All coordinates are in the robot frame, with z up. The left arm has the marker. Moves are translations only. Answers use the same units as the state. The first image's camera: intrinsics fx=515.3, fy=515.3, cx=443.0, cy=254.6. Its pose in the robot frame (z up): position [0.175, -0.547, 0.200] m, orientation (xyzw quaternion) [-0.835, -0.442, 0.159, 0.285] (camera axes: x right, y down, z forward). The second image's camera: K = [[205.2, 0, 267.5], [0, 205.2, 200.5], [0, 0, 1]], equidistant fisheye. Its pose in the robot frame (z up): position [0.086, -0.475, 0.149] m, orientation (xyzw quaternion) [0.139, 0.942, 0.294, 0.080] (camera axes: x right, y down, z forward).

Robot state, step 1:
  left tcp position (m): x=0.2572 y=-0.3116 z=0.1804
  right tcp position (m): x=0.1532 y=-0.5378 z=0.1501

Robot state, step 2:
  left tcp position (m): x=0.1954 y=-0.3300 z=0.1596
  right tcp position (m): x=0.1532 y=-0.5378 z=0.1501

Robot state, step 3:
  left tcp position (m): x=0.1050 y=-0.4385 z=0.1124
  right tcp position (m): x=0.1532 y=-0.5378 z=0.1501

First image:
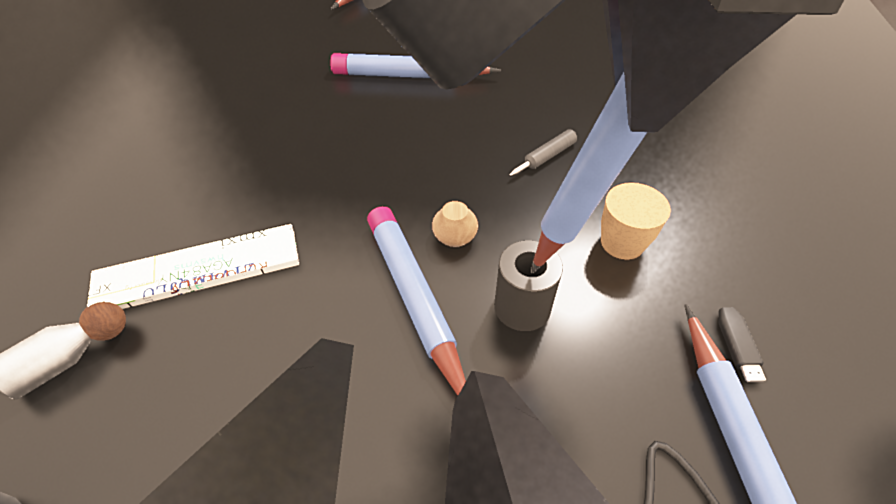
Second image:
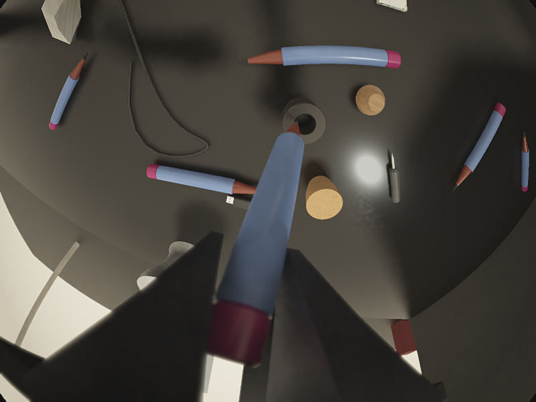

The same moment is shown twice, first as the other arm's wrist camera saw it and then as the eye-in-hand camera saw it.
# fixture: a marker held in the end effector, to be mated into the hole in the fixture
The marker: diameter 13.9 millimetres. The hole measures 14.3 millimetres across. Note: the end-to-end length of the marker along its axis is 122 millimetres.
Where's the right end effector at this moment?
x=0.1532 y=-0.5378 z=0.1501

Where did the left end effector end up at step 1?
x=0.2572 y=-0.3116 z=0.1804

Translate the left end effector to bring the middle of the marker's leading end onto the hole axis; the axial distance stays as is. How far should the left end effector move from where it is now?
x=-0.0049 y=0.0038 z=0.0000
